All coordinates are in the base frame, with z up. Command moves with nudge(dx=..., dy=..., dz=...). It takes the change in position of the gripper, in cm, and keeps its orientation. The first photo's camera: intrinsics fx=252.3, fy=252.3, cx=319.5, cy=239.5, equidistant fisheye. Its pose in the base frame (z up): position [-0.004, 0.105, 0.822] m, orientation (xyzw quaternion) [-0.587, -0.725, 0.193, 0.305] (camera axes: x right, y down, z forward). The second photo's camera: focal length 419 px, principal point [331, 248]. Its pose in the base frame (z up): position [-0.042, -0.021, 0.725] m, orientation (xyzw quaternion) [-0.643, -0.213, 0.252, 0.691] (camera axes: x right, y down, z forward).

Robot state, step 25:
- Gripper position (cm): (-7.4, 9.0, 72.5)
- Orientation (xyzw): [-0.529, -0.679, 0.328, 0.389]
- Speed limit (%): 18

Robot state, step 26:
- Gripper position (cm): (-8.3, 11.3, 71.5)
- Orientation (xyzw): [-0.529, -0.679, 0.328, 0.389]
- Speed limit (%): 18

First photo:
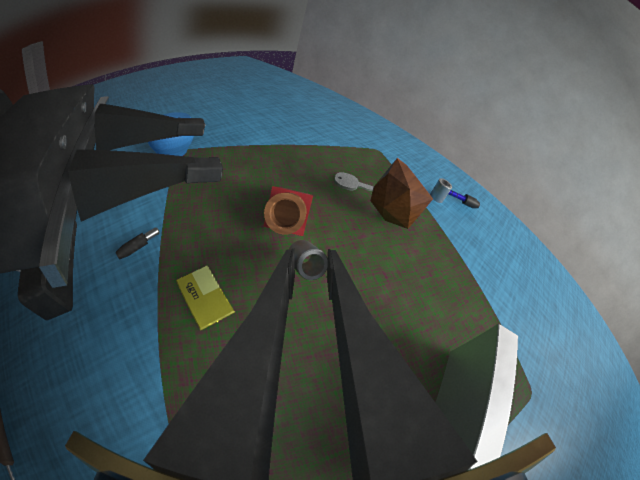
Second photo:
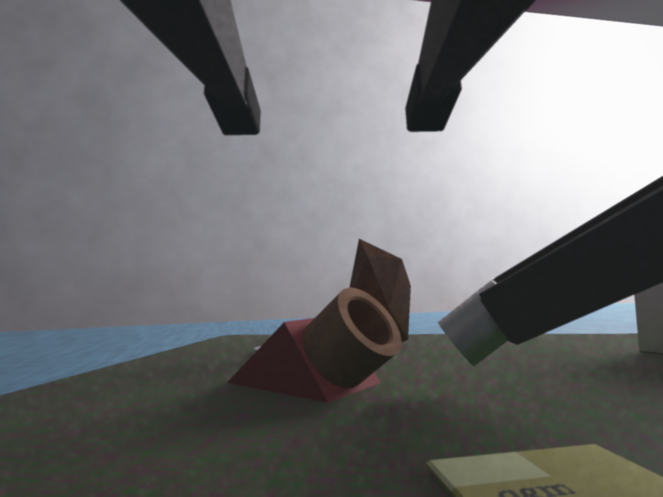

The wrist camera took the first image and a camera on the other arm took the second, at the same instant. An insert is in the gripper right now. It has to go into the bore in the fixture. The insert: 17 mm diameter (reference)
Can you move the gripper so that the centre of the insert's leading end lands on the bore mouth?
nudge(dx=-2.1, dy=-1.6, dz=0.8)

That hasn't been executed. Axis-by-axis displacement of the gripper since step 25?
(-0.9, 2.3, -1.0)

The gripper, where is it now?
(-8.3, 11.3, 71.5)

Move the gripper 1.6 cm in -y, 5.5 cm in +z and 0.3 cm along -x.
nudge(dx=-0.3, dy=-1.6, dz=5.5)
